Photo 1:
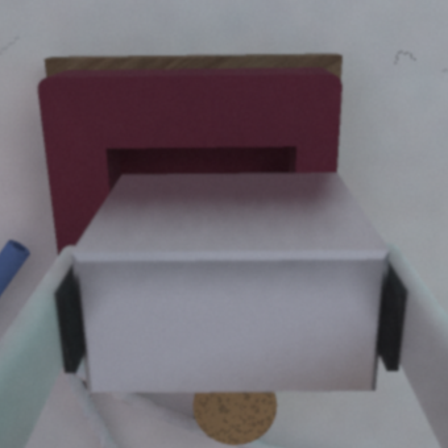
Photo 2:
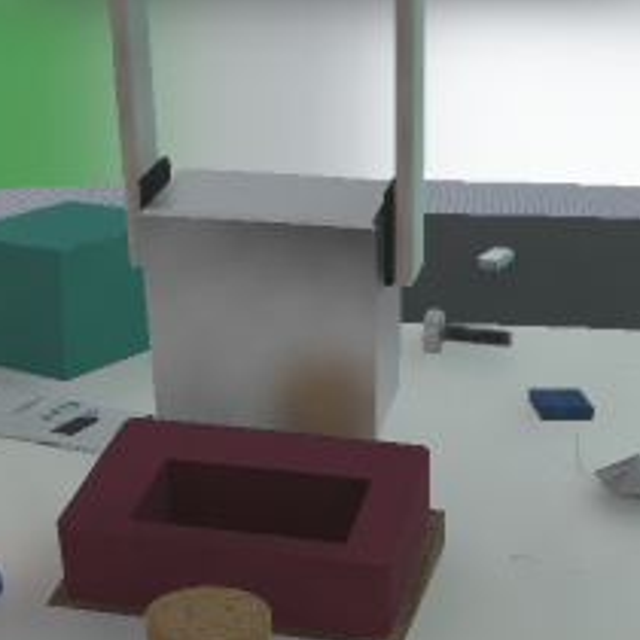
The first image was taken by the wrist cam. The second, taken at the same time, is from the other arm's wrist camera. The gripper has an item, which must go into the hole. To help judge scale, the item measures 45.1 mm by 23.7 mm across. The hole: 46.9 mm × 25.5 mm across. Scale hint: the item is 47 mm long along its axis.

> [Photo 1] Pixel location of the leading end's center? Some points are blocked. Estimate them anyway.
(229, 225)
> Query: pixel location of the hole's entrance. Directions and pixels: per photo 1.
(202, 197)
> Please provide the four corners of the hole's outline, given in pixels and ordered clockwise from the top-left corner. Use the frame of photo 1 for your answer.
(105, 148), (296, 146), (293, 243), (114, 245)
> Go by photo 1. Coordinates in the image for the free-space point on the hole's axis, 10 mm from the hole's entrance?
(200, 209)
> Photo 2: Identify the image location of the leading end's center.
(279, 405)
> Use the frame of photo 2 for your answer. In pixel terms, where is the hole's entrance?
(251, 499)
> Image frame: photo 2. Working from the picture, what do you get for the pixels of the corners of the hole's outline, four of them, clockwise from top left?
(166, 458), (371, 480), (345, 544), (128, 519)
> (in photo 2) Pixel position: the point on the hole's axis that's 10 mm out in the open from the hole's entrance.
(249, 459)
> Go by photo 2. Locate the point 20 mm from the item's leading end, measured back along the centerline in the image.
(276, 317)
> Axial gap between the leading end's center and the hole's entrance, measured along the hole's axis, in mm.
24 mm
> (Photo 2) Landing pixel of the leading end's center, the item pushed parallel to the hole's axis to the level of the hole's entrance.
(283, 501)
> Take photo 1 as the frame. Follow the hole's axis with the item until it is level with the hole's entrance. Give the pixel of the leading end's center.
(229, 195)
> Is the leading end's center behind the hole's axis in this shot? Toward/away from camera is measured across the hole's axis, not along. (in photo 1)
no
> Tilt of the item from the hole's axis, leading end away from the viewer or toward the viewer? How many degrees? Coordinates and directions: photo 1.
0°
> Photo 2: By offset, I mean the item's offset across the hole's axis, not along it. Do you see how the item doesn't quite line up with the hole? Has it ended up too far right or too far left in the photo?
It's ended up too far right.
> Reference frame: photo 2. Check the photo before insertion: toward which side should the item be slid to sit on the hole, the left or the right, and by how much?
The left, 7 mm
